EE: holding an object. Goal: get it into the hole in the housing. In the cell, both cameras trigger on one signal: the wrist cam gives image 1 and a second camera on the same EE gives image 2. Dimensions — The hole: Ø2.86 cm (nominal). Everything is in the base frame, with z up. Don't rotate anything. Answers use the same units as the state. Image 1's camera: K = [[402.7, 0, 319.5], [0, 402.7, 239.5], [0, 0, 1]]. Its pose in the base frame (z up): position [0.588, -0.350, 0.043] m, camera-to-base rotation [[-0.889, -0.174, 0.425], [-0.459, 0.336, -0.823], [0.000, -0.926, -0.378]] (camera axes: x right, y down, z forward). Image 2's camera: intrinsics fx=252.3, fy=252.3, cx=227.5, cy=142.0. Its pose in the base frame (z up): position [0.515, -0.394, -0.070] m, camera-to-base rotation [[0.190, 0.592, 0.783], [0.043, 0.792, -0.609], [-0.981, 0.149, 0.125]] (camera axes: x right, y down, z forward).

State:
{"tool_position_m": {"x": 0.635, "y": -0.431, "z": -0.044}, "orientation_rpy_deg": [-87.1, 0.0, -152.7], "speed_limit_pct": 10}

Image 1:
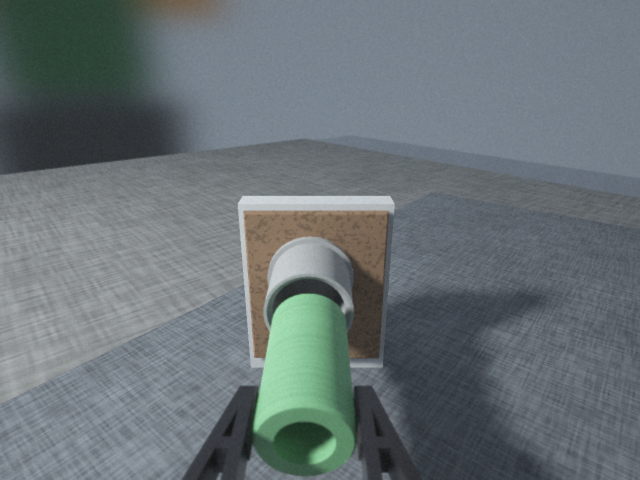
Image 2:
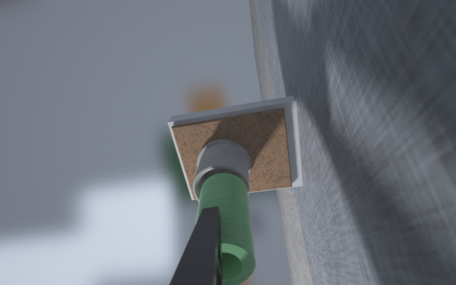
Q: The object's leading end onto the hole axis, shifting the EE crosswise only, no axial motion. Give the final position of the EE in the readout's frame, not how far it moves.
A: {"x": 0.635, "y": -0.431, "z": -0.042}
